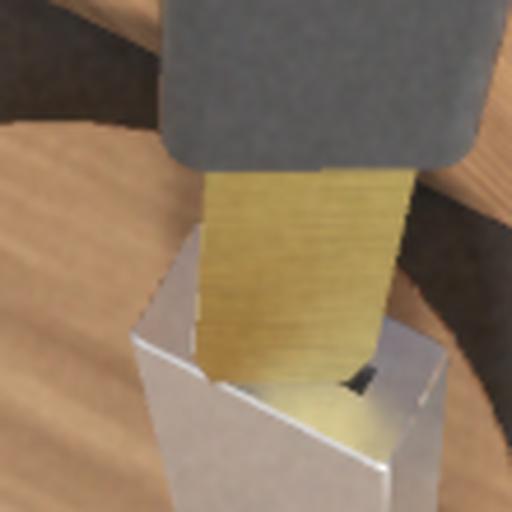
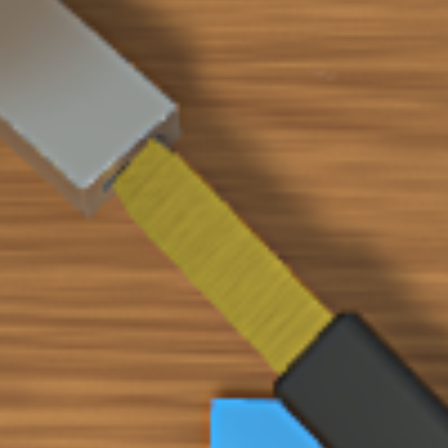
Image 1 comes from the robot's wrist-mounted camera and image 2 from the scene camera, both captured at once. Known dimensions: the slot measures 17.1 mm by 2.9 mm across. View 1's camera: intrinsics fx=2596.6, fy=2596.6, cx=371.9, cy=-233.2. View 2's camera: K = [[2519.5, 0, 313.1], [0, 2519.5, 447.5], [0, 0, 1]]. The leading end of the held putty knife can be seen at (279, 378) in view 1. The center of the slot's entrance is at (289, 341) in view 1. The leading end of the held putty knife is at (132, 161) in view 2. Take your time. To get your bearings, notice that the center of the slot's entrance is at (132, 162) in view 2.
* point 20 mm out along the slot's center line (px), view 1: (283, 268)
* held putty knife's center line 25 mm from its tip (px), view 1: (294, 272)
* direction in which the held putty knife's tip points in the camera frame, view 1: [-0.08, 0.55, 0.83]
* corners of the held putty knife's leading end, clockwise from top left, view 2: (151, 139), (153, 139), (113, 184), (111, 184)
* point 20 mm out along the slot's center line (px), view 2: (200, 223)
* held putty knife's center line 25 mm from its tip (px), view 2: (213, 246)
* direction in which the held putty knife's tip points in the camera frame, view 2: [-0.67, -0.71, 0.20]
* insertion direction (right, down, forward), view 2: [-0.71, -0.65, 0.27]
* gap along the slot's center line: 1.6 mm
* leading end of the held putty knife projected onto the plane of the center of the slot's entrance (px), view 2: (127, 157)
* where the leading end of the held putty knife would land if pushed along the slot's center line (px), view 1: (279, 383)
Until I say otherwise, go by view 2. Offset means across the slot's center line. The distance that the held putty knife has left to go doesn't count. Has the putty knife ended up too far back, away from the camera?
No
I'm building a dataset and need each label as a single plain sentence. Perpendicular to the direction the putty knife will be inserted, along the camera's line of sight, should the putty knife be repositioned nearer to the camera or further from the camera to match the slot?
It should be repositioned further from the camera.
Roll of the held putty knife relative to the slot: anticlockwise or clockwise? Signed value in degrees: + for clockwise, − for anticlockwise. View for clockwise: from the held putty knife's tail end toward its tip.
-30.4
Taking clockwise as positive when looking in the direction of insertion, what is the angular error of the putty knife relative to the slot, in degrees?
-30.4°
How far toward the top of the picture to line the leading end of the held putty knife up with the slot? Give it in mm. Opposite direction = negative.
-0.1
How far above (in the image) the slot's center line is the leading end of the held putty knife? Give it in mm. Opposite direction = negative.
0.1
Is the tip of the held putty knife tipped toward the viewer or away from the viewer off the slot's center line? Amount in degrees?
3.8° toward
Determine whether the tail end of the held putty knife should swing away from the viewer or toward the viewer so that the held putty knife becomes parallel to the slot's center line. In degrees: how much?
3.8° toward
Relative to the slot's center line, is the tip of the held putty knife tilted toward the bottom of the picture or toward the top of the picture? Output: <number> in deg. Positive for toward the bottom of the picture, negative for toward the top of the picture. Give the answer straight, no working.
-4.1
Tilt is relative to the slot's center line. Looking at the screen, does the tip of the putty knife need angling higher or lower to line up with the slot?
Lower
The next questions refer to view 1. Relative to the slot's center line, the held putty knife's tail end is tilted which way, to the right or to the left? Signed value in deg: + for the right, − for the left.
5.0
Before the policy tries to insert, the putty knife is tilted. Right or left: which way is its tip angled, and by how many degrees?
Left, 5.0 degrees
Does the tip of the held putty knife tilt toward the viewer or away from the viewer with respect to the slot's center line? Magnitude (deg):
2.5° toward
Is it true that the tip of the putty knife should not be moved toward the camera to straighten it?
Yes
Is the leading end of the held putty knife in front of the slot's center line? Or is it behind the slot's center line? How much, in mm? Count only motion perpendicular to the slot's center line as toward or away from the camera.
3.9 mm in front
